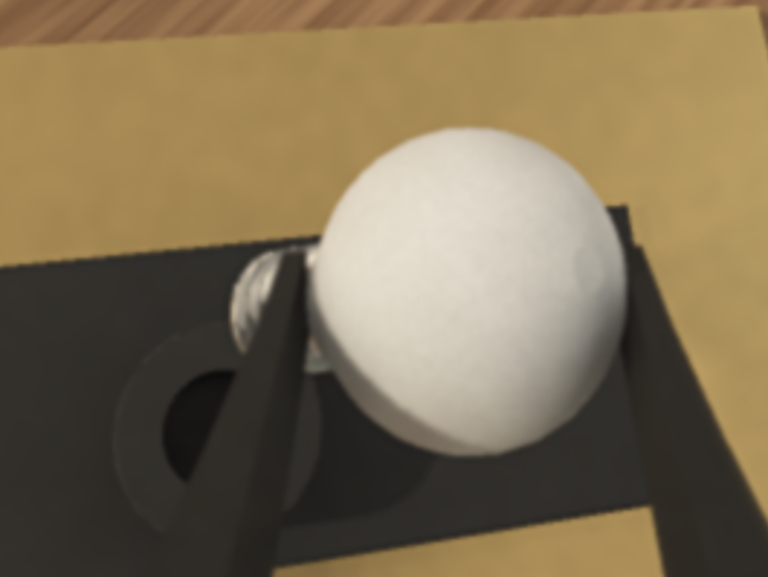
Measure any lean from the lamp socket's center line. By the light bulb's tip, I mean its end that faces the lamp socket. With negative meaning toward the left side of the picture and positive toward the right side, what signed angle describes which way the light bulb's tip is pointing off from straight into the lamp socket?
-31°
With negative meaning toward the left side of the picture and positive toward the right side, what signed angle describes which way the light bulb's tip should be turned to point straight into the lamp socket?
+31°
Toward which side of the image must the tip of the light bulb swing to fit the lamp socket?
Right
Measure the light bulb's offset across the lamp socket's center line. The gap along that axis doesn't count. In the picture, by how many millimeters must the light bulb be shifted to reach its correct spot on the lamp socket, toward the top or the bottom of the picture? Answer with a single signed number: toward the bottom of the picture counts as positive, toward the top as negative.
+12.3 mm
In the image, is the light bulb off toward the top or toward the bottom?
Top
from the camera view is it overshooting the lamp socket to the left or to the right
to the right
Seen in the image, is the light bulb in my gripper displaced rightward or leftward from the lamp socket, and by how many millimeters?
Rightward, 4.2 mm
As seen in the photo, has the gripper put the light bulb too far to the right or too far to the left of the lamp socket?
It has put it too far to the right.
